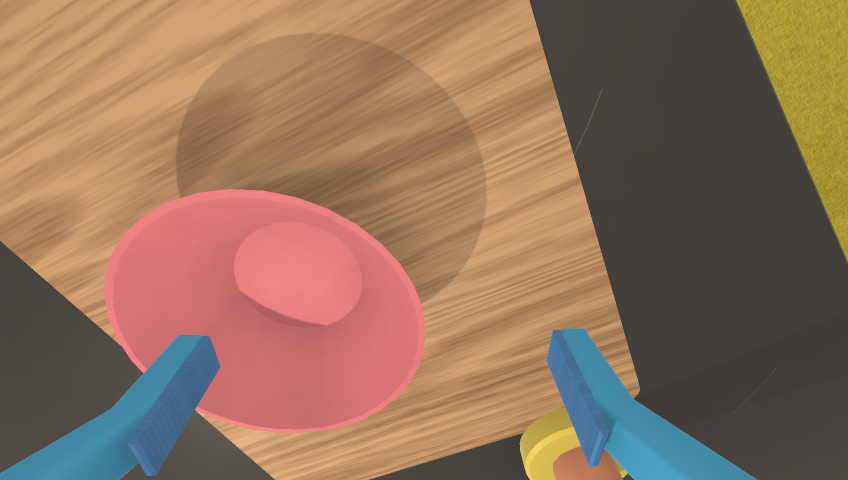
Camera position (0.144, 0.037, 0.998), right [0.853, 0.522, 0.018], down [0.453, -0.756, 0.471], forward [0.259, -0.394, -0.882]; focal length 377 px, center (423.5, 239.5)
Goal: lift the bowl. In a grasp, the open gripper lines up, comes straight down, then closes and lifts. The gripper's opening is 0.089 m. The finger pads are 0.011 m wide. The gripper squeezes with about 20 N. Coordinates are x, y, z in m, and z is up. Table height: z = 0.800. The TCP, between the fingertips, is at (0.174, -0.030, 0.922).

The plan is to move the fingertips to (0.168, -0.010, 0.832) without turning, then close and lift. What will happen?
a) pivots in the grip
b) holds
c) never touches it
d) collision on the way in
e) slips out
d

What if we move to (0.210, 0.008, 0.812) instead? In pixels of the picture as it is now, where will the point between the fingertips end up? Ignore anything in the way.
(498, 169)

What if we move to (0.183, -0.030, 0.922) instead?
(411, 359)

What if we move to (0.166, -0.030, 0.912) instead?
(363, 312)
